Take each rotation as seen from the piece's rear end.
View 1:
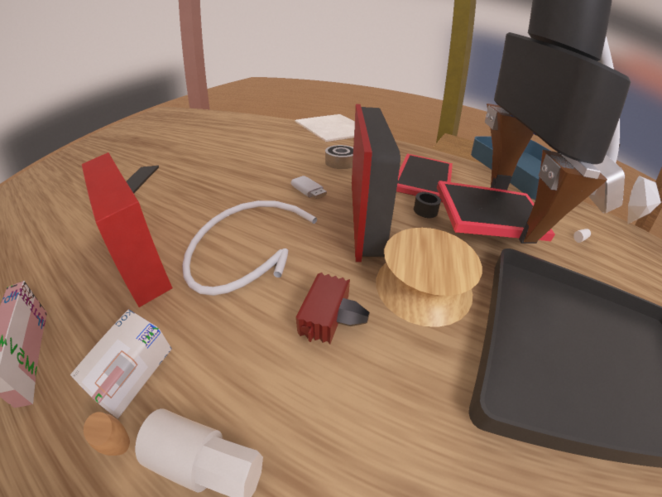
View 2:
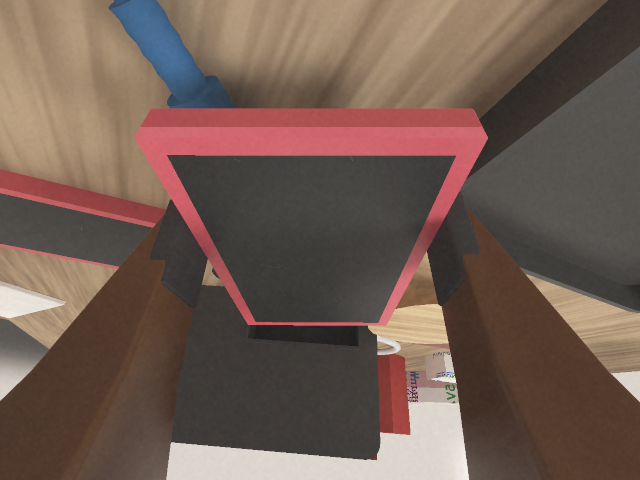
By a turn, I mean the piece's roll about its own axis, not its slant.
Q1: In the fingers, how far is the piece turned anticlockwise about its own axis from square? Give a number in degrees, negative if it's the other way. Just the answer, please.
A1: 0
